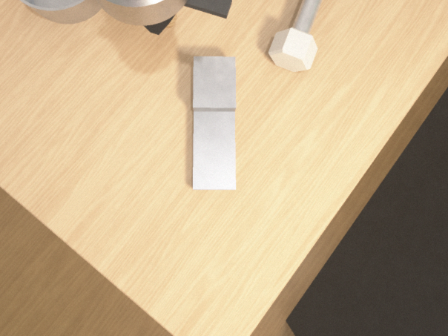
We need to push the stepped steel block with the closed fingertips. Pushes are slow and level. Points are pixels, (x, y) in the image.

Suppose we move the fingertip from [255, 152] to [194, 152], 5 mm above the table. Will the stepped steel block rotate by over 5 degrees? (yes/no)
yes
